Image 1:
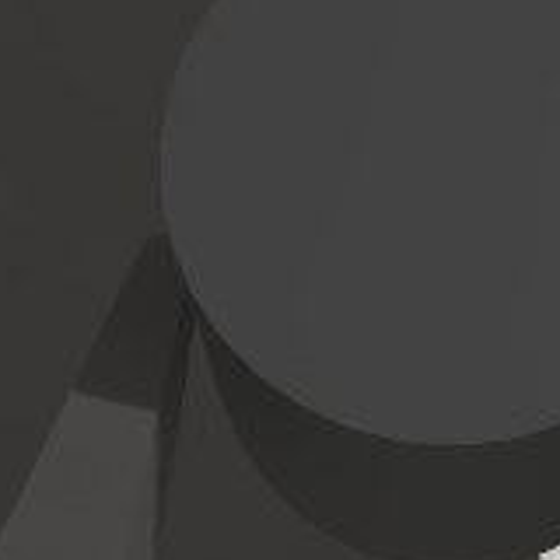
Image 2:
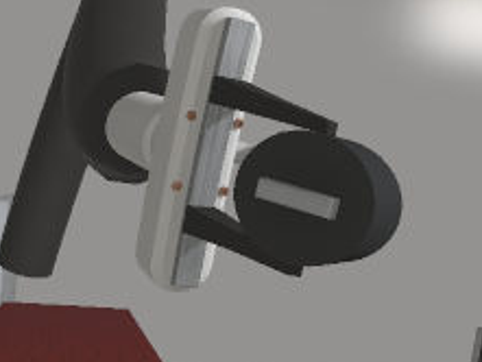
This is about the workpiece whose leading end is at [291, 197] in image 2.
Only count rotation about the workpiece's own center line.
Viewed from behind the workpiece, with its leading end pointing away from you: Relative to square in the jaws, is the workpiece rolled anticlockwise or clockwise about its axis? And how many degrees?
0°
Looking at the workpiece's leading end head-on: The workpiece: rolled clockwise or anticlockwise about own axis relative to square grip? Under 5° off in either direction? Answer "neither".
neither
